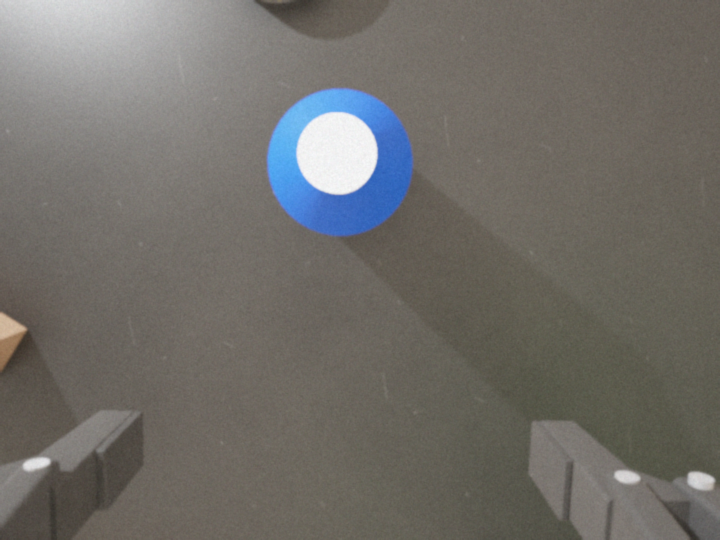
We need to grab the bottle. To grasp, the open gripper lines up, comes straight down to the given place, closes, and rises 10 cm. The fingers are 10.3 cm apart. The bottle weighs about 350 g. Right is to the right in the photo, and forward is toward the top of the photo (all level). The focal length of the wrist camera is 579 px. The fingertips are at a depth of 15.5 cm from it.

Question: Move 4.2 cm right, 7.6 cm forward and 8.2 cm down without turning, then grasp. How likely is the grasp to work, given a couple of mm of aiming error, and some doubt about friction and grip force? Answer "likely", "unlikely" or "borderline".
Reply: unlikely
